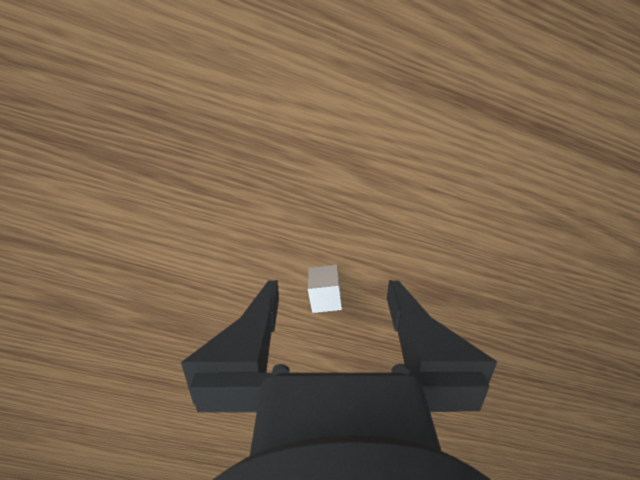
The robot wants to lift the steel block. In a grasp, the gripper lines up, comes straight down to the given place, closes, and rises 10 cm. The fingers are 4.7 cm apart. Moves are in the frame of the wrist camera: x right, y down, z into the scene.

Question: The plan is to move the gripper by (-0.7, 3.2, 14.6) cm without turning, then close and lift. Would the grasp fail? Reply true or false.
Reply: true

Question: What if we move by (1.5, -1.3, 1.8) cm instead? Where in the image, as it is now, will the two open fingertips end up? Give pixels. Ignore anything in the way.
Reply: (314, 256) and (411, 256)

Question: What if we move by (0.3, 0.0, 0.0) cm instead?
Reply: (284, 289) and (393, 289)
